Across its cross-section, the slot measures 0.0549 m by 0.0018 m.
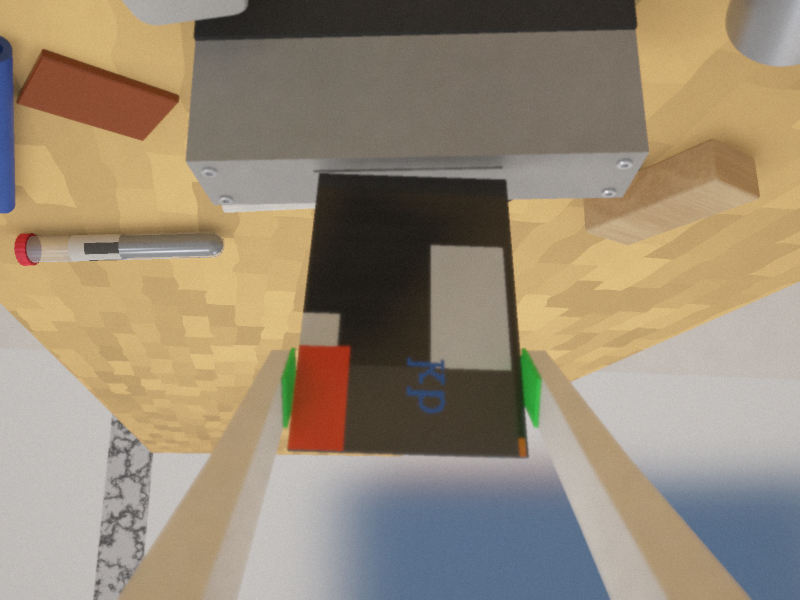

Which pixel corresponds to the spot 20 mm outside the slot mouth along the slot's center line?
(408, 233)

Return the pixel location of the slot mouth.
(407, 169)

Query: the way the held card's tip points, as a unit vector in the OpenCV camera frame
[0.03, -0.82, 0.58]

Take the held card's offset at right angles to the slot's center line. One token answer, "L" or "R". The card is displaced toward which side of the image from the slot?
R

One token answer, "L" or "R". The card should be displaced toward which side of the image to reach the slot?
L

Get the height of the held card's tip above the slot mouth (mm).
2.7 mm

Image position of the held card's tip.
(412, 176)

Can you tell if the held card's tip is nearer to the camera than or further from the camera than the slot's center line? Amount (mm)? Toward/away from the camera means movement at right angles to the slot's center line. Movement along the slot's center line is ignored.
Nearer, 0.8 mm

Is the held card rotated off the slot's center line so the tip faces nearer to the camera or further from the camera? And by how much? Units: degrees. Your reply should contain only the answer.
Further, 19°

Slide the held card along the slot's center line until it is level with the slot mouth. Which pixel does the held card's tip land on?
(412, 168)

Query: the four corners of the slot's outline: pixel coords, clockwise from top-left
(314, 169), (500, 166), (500, 168), (315, 172)

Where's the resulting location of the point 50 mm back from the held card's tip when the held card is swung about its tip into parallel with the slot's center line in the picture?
(414, 345)

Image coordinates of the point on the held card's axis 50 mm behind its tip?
(410, 320)

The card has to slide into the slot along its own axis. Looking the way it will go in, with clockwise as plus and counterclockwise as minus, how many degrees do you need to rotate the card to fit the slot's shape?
-3°

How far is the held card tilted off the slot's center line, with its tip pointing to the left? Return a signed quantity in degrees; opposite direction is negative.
-1

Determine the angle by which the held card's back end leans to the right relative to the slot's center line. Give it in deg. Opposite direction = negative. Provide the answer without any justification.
-1

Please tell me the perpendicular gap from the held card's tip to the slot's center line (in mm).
1.7 mm
